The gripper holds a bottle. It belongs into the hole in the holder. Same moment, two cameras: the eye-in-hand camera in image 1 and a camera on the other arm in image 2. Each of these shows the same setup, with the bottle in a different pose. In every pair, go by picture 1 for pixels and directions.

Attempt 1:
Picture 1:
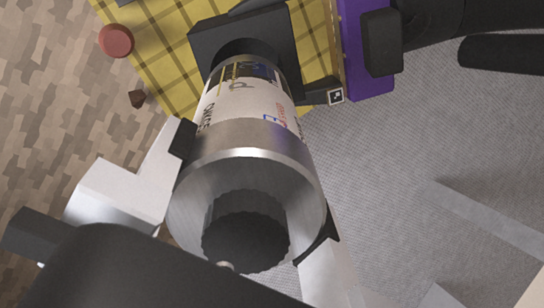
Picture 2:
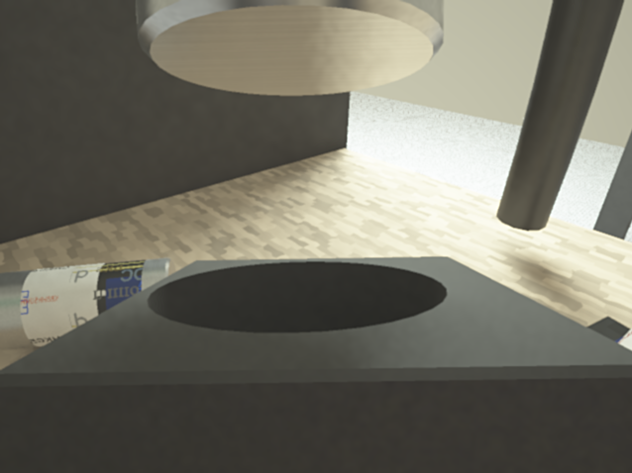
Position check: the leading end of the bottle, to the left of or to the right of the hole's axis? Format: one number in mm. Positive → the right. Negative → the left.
0.0

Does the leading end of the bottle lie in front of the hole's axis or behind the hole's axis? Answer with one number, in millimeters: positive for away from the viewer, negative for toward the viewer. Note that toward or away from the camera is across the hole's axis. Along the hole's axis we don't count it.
0.0

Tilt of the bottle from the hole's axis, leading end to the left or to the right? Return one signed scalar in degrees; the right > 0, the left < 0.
0.0

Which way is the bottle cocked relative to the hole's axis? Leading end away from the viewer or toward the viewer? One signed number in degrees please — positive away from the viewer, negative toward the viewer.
0.0

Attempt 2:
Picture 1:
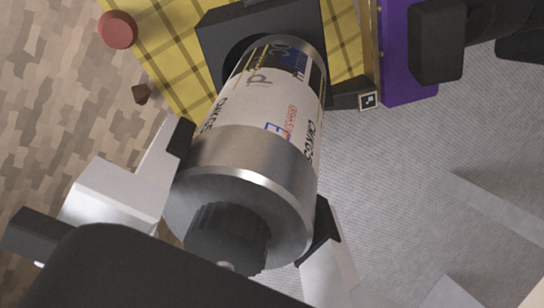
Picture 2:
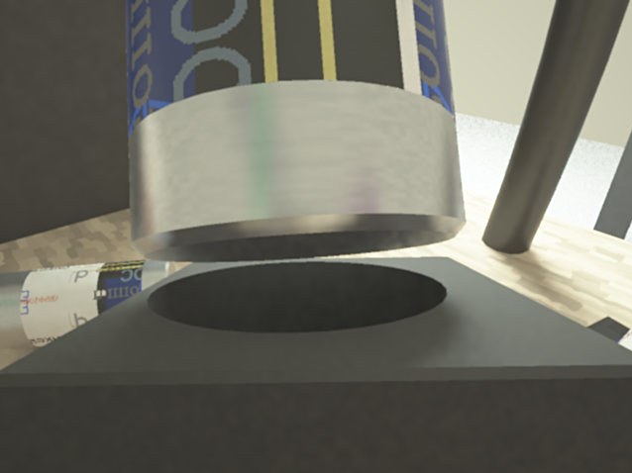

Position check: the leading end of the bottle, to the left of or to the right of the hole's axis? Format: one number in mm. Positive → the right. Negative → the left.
12.0

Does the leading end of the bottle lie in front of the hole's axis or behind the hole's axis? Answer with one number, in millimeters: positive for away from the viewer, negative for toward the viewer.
-3.1

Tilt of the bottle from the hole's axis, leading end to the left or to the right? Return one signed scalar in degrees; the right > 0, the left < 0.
11.8

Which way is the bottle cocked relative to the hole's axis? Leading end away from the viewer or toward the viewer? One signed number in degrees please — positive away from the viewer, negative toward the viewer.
-4.7

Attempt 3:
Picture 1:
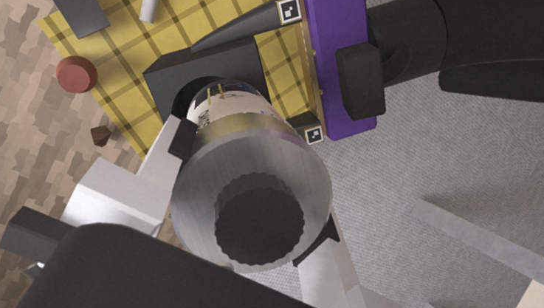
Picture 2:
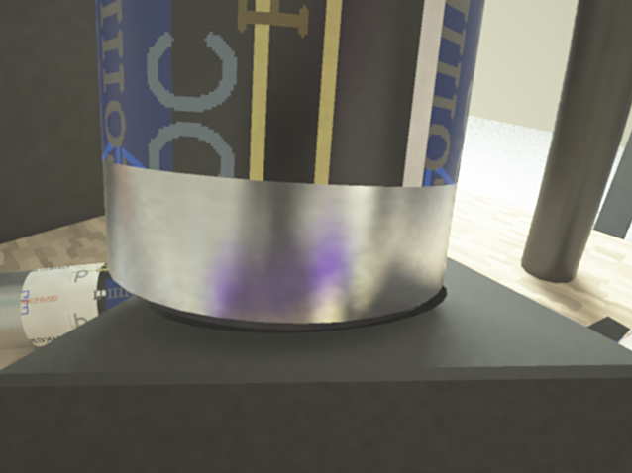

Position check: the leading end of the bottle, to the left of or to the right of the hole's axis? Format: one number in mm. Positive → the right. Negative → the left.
12.1

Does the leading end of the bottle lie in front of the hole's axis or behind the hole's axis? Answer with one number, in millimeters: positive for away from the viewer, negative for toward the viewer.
-1.8

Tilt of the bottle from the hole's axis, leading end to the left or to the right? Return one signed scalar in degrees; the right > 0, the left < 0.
-4.2

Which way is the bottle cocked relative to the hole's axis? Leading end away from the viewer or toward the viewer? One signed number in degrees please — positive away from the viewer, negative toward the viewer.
7.4

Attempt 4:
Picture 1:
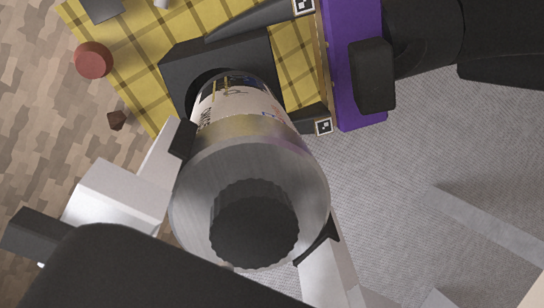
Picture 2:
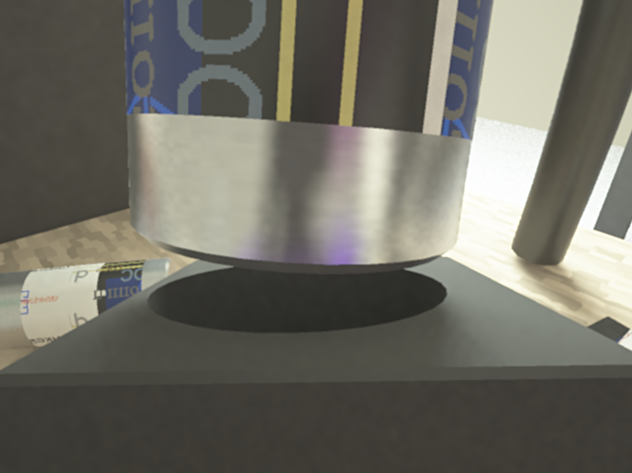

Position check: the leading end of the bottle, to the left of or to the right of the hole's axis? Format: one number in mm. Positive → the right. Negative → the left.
8.6

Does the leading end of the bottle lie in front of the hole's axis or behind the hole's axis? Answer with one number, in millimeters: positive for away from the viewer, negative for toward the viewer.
-3.9

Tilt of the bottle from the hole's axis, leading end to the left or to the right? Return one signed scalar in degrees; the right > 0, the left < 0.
-3.6

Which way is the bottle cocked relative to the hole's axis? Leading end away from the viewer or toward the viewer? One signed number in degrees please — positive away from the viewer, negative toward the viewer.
7.3

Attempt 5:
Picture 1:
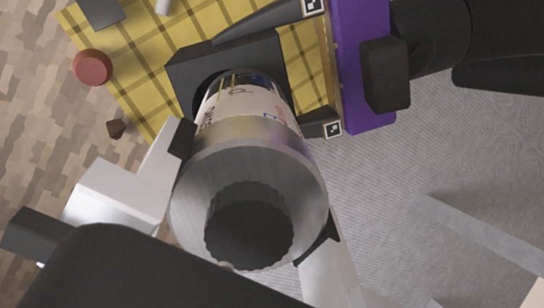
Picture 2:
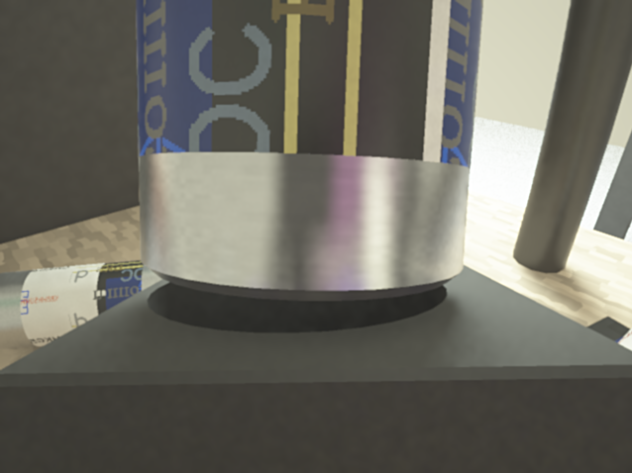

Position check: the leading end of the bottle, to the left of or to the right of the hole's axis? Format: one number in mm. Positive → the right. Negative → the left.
8.3

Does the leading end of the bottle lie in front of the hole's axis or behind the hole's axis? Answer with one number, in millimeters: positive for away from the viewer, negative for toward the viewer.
-3.8

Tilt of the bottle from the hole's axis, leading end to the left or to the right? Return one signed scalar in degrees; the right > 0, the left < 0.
0.5

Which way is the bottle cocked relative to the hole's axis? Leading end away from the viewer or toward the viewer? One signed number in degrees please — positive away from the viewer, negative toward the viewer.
3.0
